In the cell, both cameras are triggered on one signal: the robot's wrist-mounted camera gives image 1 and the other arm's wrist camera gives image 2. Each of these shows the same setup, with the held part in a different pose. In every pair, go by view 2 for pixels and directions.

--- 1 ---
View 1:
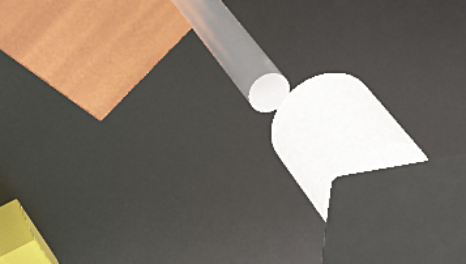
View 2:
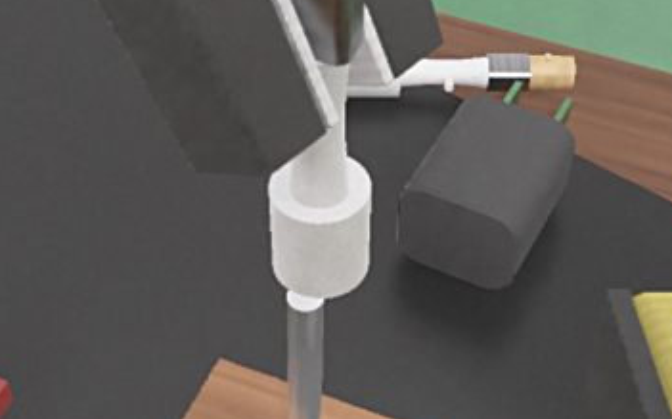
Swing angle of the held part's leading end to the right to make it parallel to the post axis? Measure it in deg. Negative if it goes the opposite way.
-1
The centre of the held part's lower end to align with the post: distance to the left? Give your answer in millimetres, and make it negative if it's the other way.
2
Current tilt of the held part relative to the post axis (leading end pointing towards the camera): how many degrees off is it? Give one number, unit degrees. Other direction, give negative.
0
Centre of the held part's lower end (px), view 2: [320, 263]
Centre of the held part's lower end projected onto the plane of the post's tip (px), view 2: [319, 307]
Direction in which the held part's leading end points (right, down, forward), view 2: [0.02, 0.63, 0.78]

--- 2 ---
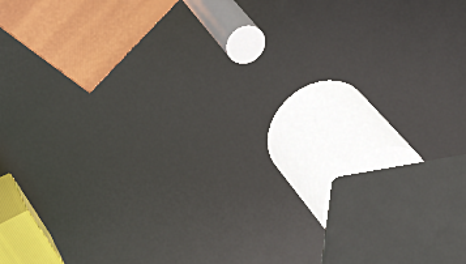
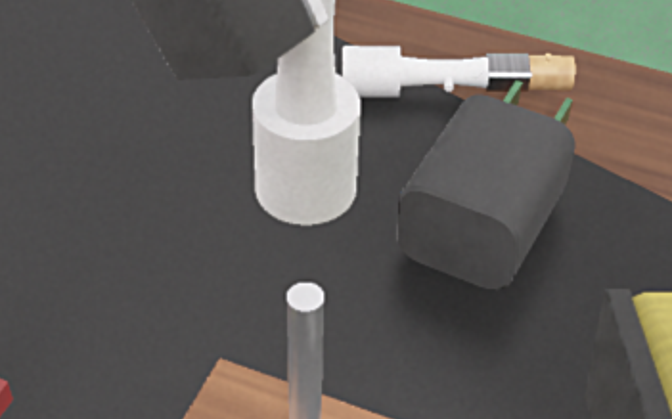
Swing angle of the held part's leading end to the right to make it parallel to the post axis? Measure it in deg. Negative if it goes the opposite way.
0
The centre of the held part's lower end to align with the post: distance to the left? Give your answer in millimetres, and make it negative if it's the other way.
0
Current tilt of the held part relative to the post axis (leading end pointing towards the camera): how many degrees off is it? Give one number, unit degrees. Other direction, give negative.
0
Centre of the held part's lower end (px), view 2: [305, 189]
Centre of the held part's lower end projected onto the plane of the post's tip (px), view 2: [305, 296]
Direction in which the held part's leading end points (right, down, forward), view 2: [0.00, 0.63, 0.78]

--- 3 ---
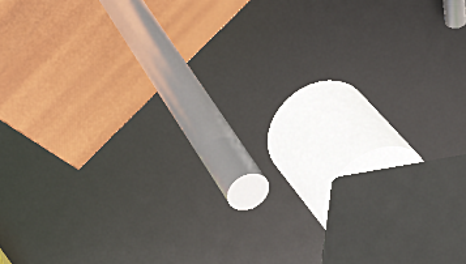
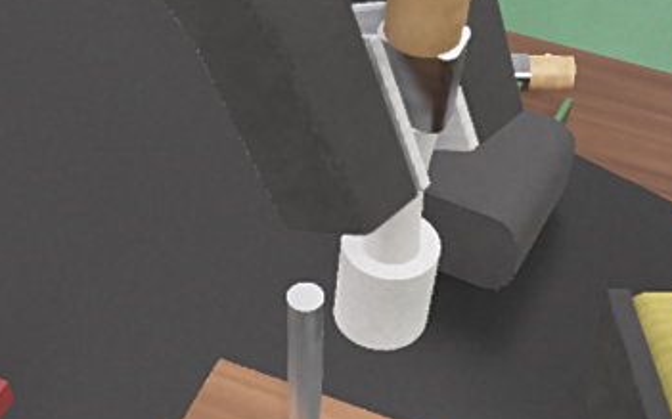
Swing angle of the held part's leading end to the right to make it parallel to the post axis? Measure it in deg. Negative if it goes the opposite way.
3
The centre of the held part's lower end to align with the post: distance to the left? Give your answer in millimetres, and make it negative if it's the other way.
10
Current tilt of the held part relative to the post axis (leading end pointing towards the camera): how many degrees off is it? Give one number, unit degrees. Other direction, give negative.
1
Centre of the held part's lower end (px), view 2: [380, 315]
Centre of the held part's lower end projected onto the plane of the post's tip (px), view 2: [379, 319]
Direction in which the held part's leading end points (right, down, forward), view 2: [-0.05, 0.64, 0.77]
